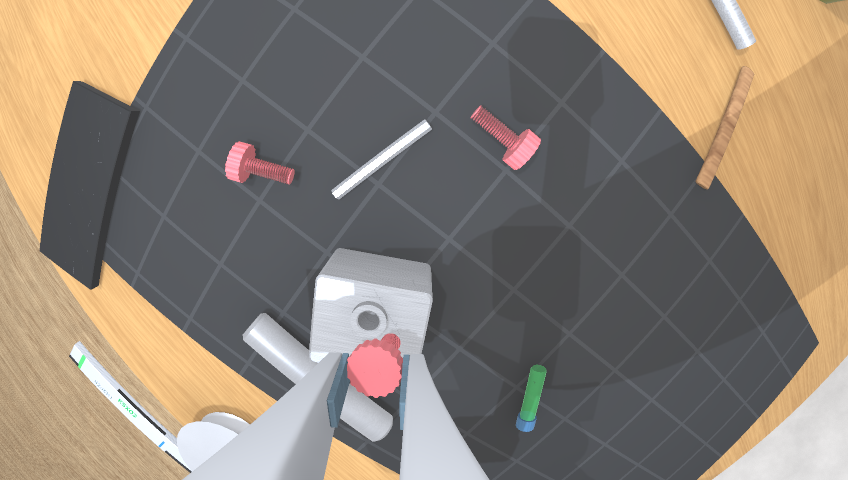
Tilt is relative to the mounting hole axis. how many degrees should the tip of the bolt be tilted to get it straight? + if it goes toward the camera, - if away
+7.6°
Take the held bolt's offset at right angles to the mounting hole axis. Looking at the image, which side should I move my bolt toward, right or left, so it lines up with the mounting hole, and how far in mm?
Left, 10.8 mm
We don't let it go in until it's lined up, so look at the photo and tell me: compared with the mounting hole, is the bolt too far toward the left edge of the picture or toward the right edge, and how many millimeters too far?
Toward the right edge, 10.8 mm
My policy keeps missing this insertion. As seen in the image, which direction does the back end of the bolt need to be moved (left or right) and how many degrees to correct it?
Right, 8.8 degrees
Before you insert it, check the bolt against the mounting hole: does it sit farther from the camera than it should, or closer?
Farther
